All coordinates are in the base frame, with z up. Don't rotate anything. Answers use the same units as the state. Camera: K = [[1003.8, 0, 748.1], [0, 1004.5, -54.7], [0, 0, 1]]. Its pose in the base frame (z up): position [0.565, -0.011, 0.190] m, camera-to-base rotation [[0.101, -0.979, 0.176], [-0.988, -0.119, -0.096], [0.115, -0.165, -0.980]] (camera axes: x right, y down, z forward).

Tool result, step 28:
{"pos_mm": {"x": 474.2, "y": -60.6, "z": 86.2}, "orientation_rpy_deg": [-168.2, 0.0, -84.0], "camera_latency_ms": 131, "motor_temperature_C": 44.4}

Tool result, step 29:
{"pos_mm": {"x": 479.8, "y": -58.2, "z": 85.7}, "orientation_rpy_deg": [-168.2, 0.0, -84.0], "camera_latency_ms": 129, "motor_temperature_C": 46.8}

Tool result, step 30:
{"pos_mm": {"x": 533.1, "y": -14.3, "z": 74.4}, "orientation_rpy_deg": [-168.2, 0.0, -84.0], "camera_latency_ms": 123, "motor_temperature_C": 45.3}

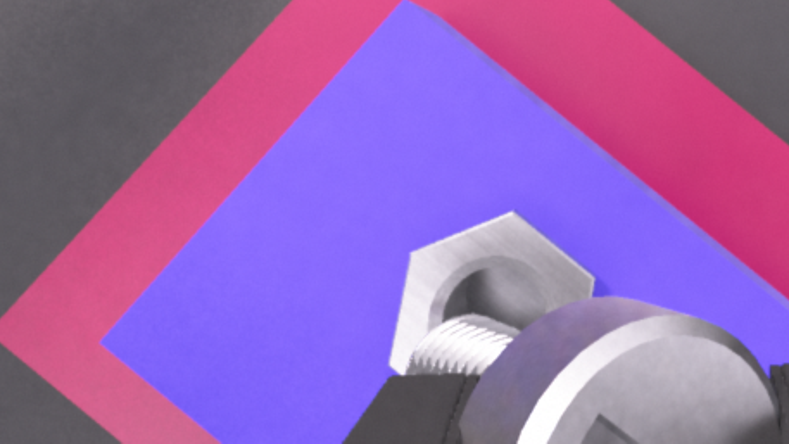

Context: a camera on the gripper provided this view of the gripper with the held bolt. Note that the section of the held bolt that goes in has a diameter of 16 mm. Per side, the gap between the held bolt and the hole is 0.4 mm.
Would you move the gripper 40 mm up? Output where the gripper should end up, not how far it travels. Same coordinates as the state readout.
{"x": 533.1, "y": -14.3, "z": 114.4}
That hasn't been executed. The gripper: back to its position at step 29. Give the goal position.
{"x": 479.8, "y": -58.2, "z": 85.7}
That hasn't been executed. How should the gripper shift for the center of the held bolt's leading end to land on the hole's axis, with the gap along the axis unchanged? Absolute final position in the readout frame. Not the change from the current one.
{"x": 534.0, "y": -14.3, "z": 74.4}
